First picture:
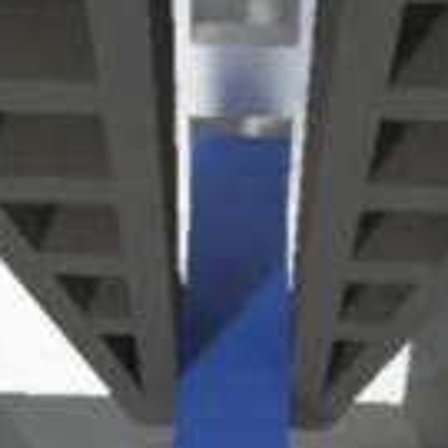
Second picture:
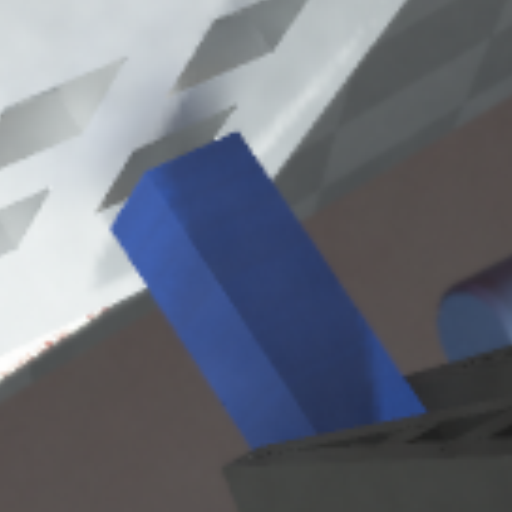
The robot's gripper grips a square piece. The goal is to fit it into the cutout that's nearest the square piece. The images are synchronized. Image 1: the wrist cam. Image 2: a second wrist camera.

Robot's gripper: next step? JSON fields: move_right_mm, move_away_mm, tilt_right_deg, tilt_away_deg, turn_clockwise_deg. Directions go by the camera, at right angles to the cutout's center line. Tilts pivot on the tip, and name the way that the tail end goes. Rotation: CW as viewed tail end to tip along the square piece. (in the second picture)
{"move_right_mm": 0.3, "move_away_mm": -0.4, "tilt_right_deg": 0, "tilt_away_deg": 0, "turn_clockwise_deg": 0}
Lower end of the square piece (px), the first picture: (239, 176)
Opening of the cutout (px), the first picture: (239, 162)
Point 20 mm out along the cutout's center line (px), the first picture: (236, 278)
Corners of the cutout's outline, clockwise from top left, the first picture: (188, 115), (294, 118), (289, 206), (188, 204)
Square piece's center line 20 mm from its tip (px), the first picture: (235, 294)
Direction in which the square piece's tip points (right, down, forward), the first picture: [0.05, -0.76, 0.65]
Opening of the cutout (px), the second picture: (164, 160)
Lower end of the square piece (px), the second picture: (172, 179)
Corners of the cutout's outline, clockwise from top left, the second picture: (133, 150), (237, 104), (193, 169), (93, 214)
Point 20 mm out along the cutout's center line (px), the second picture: (287, 346)
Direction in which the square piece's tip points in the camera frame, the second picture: [-0.51, -0.83, 0.23]
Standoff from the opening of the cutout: 1.8 mm
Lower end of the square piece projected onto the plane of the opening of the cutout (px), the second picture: (162, 163)
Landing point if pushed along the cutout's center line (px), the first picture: (239, 166)
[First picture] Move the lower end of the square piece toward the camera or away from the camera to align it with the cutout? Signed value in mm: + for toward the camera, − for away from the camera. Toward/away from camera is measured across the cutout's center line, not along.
0.5
